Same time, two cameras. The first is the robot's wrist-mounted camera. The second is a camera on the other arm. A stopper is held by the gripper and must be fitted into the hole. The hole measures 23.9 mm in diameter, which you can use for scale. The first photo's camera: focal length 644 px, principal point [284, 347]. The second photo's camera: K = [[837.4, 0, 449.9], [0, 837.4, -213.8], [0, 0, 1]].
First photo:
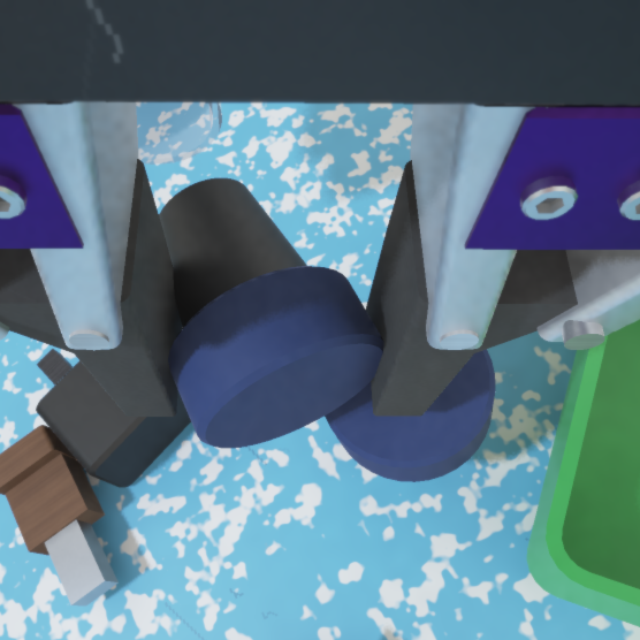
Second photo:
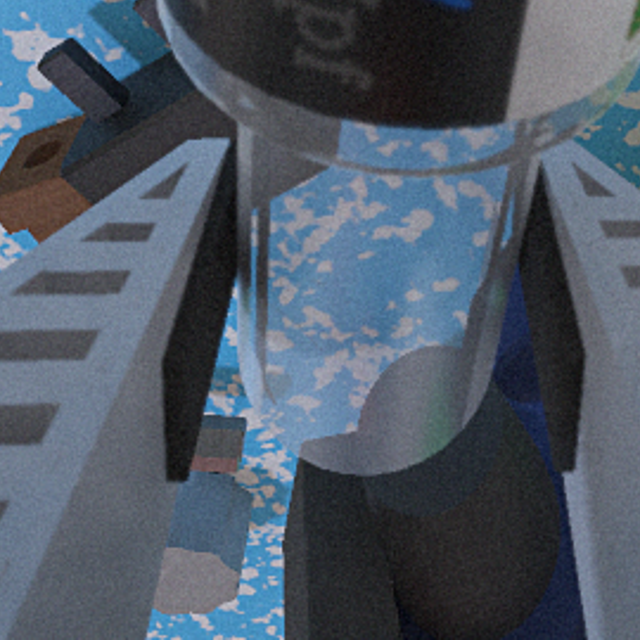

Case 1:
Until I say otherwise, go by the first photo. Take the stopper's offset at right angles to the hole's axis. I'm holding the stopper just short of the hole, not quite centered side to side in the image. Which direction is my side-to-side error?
Rightward.
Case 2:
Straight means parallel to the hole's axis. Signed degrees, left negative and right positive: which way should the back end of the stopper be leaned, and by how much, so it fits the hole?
-18.0°
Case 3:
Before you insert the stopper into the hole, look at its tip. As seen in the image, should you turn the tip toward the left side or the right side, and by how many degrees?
The right side, 18.0 degrees
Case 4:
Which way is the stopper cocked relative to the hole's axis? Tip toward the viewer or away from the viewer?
away
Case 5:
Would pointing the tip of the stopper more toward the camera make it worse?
No
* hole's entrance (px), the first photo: [151, 120]
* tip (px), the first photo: [204, 215]
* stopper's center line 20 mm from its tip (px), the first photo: [248, 302]
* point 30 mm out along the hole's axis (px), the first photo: [156, 256]
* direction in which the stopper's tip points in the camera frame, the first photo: [-0.42, -0.82, 0.39]
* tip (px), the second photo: [429, 424]
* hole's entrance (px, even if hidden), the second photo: [369, 324]
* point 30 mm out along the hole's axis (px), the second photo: [352, 474]
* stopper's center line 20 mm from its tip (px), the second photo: [464, 506]
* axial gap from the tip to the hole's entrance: 22.4 mm
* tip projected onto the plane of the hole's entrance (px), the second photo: [449, 309]
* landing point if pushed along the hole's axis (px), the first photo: [197, 116]
